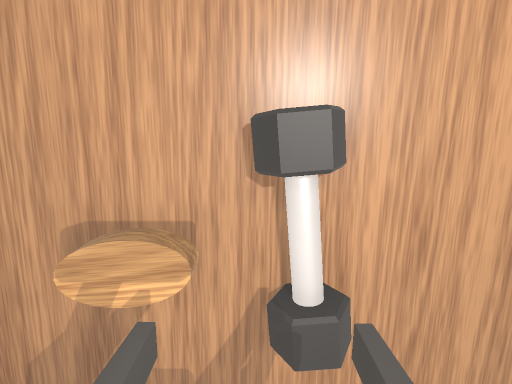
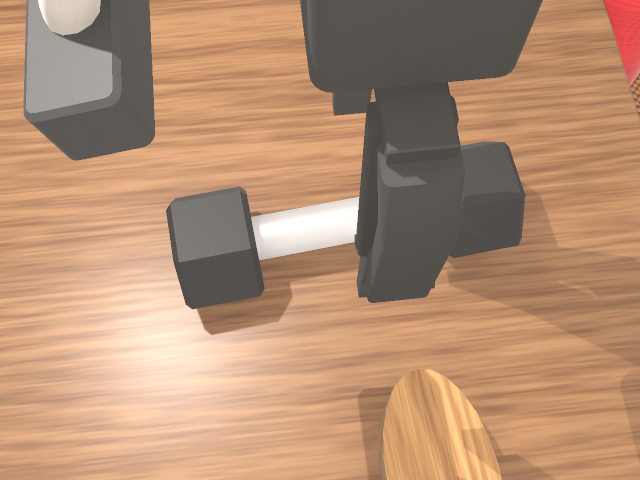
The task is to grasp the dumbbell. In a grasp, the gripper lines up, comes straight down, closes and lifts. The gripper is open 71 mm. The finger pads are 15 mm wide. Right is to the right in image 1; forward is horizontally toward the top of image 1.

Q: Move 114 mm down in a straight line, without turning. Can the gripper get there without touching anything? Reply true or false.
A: false
